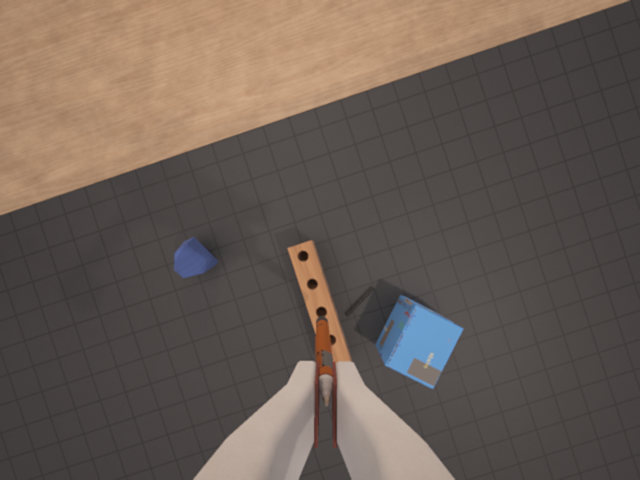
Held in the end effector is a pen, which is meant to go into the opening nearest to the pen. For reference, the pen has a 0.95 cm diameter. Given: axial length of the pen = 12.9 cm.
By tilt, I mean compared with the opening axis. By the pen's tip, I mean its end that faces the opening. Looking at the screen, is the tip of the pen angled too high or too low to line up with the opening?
Too high
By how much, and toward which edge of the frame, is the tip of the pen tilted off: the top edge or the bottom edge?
2° toward the top edge
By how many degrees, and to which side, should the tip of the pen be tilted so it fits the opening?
2° to the right
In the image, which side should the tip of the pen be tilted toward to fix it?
Right
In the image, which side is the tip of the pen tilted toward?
Left
